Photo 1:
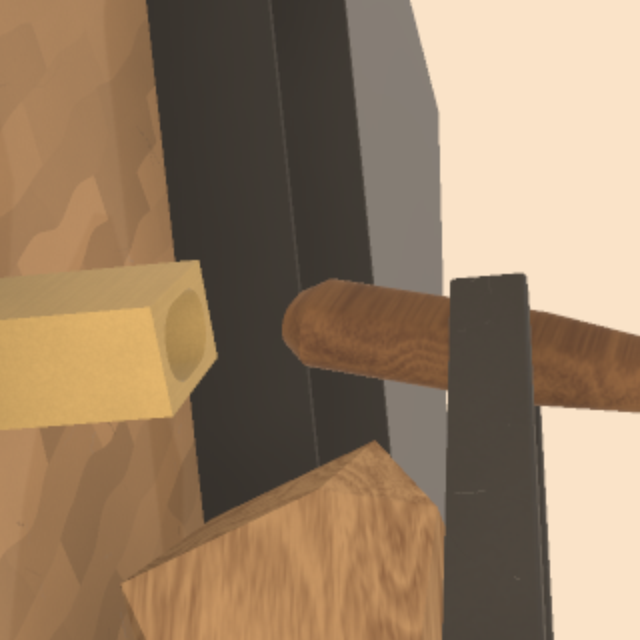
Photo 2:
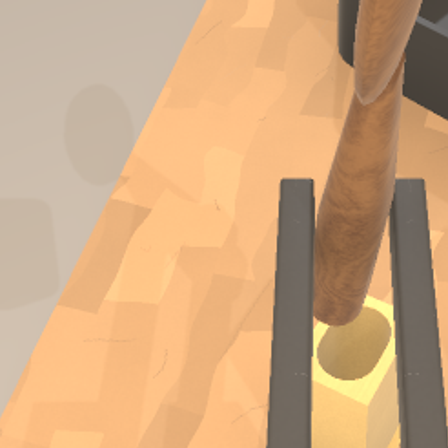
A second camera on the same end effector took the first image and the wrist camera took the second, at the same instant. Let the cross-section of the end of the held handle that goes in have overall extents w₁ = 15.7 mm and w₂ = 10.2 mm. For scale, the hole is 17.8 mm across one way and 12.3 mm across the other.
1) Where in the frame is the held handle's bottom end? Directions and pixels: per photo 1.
(295, 317)
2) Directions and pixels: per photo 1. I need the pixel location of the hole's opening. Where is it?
(186, 334)
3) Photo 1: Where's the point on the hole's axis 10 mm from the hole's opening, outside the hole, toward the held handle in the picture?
(249, 328)
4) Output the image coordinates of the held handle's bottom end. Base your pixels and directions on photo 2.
(338, 293)
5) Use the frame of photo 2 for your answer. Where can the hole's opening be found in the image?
(354, 341)
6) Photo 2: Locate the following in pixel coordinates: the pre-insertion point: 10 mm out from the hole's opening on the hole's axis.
(355, 312)
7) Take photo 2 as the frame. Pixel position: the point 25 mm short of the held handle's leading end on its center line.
(349, 236)
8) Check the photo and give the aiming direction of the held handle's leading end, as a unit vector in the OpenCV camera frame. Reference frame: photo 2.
[-0.07, 0.51, 0.86]
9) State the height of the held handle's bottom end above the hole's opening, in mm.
18 mm
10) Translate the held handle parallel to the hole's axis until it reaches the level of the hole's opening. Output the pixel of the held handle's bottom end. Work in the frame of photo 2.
(338, 348)
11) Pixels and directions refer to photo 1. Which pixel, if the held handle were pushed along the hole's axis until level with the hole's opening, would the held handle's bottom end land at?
(177, 327)
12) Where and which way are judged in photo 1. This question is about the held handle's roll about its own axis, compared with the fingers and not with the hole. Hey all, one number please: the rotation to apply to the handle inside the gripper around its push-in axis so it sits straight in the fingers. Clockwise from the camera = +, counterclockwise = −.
-18°
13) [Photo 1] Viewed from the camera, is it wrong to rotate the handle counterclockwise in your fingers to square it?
No
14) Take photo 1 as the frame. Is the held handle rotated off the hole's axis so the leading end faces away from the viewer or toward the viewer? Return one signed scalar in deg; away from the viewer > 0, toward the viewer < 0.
7
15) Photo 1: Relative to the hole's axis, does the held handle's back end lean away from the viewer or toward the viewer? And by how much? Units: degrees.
toward, 7 degrees
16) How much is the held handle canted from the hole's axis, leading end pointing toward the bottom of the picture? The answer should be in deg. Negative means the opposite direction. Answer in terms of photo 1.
-13
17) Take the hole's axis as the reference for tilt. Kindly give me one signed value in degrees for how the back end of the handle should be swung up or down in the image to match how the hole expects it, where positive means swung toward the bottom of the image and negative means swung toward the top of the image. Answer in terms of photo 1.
-13°
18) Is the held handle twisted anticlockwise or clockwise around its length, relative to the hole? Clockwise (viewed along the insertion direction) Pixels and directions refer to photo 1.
anticlockwise
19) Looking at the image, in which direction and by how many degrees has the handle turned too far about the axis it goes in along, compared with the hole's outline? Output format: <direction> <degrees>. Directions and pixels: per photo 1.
counterclockwise 11
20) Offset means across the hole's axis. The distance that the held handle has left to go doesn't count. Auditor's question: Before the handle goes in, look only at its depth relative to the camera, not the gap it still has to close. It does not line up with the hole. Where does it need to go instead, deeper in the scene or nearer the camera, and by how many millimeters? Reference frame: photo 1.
Deeper in the scene, 3 mm
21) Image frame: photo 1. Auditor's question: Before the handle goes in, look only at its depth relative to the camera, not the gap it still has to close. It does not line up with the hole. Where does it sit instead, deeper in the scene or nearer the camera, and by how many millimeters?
Nearer the camera, 3 mm
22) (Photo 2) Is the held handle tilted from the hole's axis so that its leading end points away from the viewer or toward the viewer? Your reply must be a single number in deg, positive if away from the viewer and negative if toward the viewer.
15
